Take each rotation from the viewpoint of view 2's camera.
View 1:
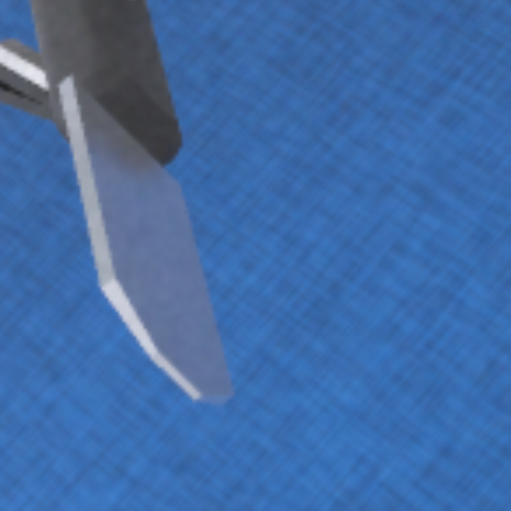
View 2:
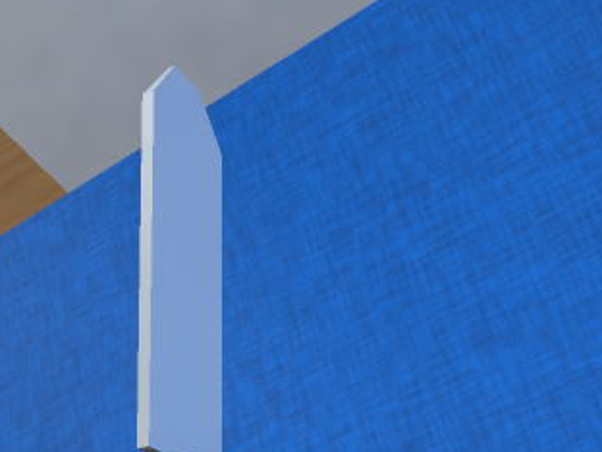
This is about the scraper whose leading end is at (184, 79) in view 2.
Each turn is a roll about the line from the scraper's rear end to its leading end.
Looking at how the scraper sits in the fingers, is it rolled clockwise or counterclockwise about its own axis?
counterclockwise

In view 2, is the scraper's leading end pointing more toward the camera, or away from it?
away
